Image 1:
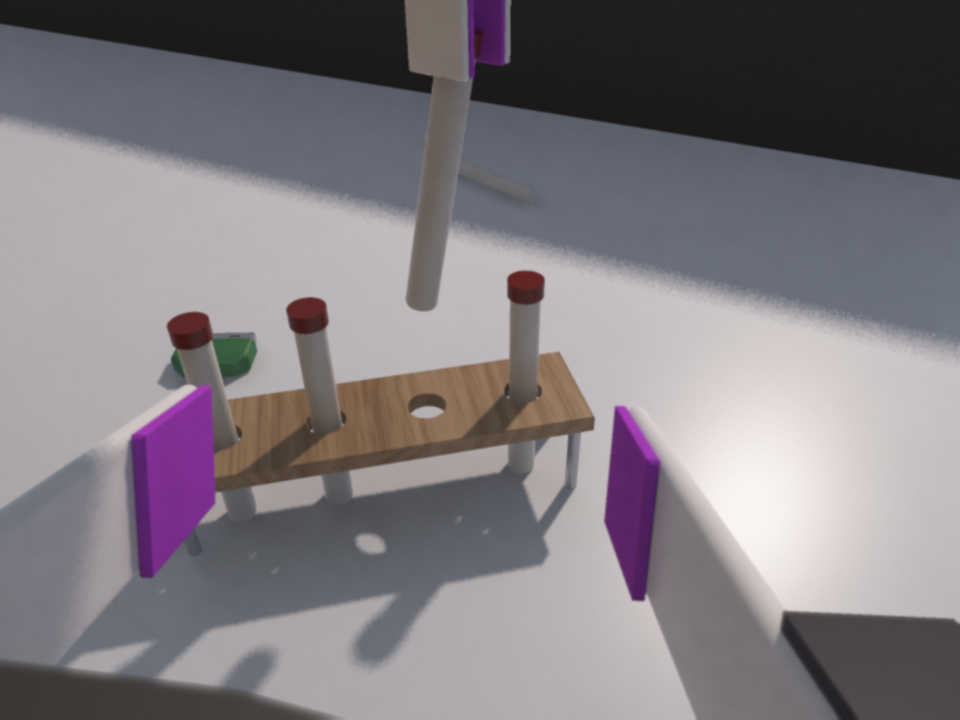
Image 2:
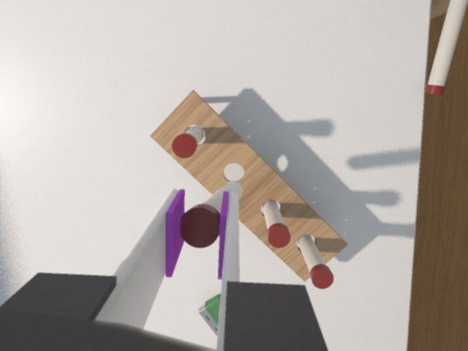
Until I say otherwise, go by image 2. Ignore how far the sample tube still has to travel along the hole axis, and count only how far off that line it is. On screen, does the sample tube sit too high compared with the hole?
Yes
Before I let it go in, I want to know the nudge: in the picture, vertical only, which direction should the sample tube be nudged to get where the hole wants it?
Down
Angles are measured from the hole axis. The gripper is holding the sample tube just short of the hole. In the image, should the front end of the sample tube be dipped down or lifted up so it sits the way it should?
up
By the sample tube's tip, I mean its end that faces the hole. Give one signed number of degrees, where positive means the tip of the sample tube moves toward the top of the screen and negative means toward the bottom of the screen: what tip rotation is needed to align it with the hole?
8
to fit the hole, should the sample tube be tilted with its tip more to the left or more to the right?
left
